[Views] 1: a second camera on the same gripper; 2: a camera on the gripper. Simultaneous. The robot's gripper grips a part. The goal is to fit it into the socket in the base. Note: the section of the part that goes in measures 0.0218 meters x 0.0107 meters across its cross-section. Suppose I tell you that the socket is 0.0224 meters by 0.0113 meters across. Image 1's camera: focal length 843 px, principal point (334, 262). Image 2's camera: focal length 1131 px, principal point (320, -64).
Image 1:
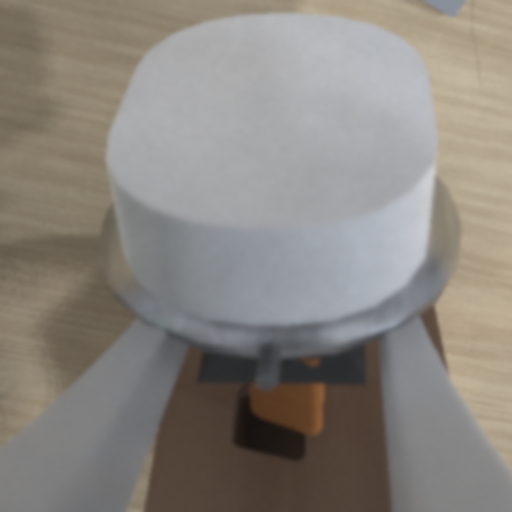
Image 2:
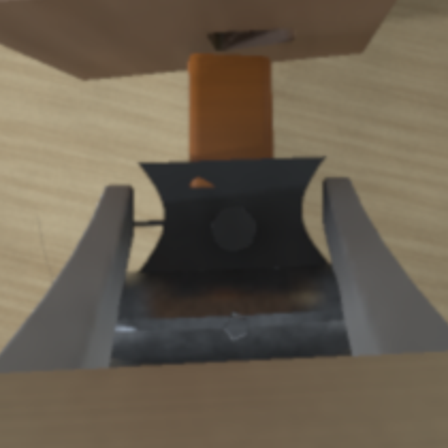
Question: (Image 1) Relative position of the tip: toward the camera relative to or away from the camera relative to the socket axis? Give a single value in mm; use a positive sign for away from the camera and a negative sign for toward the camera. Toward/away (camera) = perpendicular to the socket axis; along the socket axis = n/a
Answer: +1.8
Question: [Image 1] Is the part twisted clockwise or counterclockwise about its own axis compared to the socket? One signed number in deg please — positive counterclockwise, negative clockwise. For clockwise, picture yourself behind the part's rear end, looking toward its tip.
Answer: -3.0
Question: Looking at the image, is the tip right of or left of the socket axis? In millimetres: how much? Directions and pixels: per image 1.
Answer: right, 3.6 mm
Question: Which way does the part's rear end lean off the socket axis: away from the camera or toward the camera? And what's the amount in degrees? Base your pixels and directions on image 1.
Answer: toward, 3.8 deg
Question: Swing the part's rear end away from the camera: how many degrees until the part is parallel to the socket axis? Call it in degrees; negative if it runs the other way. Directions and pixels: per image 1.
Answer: +3.8
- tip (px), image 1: (289, 382)
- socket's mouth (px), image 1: (269, 406)
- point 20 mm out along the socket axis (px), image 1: (254, 309)
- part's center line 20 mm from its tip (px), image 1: (285, 286)
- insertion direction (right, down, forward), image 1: [0.06, 0.80, 0.60]
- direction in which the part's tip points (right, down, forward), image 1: [-0.01, 0.77, 0.64]
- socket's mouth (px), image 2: (253, 39)
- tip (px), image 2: (230, 65)
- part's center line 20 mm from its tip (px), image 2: (233, 217)
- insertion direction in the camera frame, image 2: [-0.10, -0.97, 0.20]
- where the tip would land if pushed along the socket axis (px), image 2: (228, 43)
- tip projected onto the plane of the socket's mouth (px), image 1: (290, 395)
